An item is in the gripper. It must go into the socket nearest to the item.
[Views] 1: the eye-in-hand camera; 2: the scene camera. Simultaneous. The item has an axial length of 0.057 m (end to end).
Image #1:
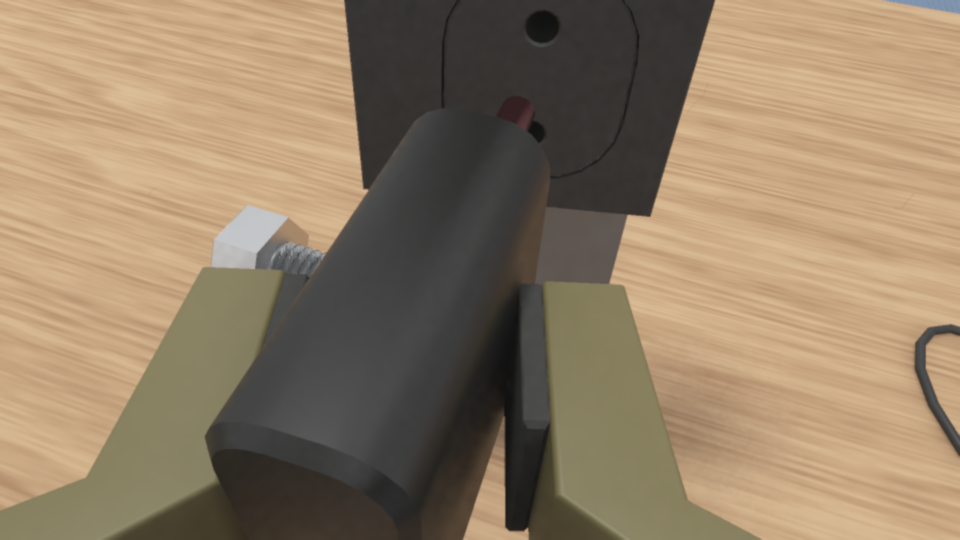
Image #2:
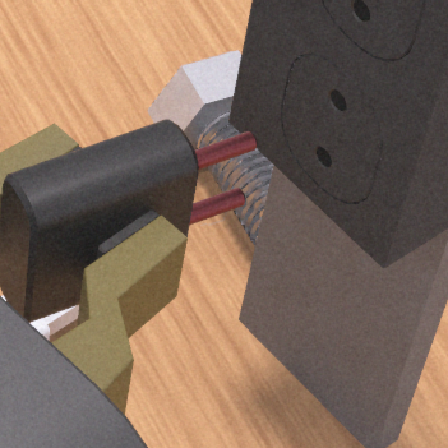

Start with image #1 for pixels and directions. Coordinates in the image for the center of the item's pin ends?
[513, 168]

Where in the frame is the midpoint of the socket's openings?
[535, 85]

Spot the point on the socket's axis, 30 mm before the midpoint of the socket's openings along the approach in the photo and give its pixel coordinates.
[526, 206]

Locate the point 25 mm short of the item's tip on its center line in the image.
[455, 298]

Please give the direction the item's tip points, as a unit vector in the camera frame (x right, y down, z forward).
[0.30, -0.68, 0.67]

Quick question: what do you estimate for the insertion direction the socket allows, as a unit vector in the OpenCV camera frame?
[0.10, -0.71, 0.70]

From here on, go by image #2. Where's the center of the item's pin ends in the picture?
[247, 168]

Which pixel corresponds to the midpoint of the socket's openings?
[330, 130]

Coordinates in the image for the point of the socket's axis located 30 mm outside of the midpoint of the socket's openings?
[227, 190]

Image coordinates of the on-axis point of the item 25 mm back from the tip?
[146, 204]

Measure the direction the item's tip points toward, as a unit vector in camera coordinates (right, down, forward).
[0.91, -0.33, 0.26]

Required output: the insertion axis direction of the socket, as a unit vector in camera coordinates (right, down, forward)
[0.80, -0.47, 0.37]

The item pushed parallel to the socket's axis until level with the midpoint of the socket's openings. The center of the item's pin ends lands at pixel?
[323, 123]

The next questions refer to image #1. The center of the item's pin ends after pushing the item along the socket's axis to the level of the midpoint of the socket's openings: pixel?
[522, 83]

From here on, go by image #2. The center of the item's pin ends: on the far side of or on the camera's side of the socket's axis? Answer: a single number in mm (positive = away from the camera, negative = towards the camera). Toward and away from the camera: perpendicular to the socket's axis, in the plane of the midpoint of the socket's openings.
+1

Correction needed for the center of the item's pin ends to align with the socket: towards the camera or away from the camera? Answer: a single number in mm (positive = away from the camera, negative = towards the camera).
-1

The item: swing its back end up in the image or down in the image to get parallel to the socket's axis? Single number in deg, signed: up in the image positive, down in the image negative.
-10

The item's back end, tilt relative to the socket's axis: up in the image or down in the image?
up

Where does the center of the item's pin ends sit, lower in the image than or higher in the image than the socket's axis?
higher

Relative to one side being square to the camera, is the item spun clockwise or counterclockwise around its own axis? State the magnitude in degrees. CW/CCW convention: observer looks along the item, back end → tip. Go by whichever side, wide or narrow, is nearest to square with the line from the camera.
34° counterclockwise

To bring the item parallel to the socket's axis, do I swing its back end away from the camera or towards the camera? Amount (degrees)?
6° towards

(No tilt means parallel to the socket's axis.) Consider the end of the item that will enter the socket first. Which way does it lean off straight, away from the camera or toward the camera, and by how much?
Toward the camera, 6°

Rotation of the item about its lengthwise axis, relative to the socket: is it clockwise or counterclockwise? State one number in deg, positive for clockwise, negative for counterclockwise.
0

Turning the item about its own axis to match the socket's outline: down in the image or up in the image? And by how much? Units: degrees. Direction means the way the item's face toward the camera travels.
0°
